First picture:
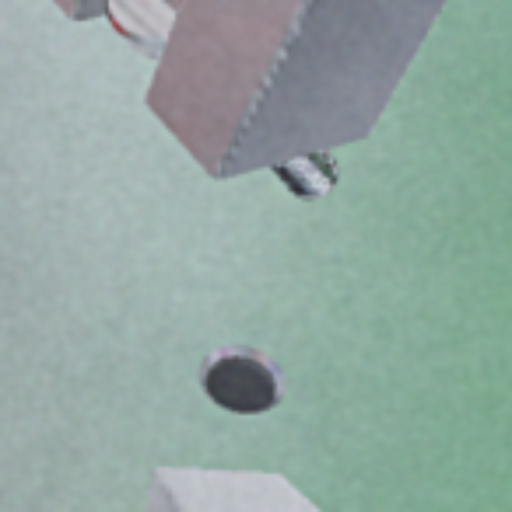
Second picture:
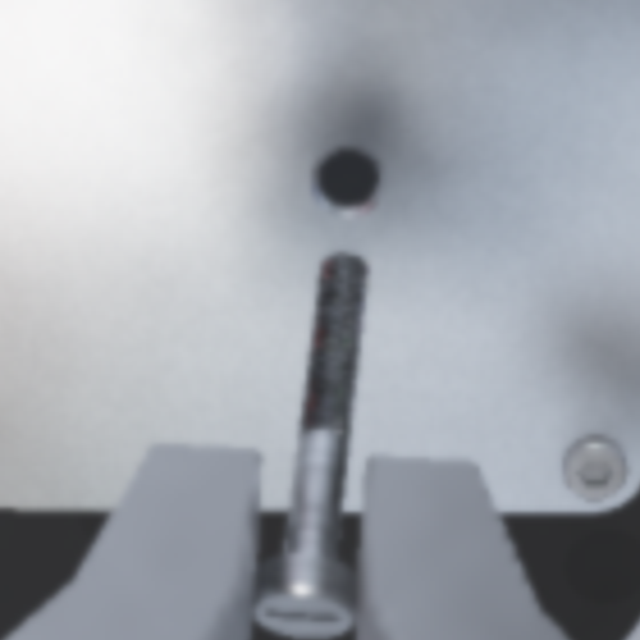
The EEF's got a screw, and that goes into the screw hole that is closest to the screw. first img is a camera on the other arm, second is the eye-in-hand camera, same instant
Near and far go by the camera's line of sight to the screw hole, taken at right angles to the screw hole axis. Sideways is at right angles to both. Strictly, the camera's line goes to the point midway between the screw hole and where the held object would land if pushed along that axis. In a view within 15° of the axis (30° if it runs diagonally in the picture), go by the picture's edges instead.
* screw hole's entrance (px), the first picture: (242, 379)
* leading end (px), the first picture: (312, 176)
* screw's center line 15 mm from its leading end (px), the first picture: (241, 88)
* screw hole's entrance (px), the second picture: (348, 182)
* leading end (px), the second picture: (345, 265)
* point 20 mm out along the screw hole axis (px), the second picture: (345, 267)
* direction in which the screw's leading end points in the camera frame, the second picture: [0.11, -0.79, 0.60]
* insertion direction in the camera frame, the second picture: [0.03, -0.35, 0.94]
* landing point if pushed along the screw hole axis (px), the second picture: (348, 165)
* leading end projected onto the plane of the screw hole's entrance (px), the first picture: (258, 371)
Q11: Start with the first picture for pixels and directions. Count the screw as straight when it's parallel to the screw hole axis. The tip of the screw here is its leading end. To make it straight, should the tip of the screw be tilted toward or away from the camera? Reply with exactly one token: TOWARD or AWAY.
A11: TOWARD
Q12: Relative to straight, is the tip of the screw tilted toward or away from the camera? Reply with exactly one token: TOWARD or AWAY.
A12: AWAY
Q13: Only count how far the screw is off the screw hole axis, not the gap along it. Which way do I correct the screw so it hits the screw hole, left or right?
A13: left
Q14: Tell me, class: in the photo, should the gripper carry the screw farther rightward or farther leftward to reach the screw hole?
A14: It should carry it farther leftward.
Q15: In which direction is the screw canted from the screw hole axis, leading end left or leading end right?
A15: right
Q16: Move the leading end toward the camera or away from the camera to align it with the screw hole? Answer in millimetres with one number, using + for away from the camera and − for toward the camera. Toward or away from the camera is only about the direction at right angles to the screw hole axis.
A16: -1
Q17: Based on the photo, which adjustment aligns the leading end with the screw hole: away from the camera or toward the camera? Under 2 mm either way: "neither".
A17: neither
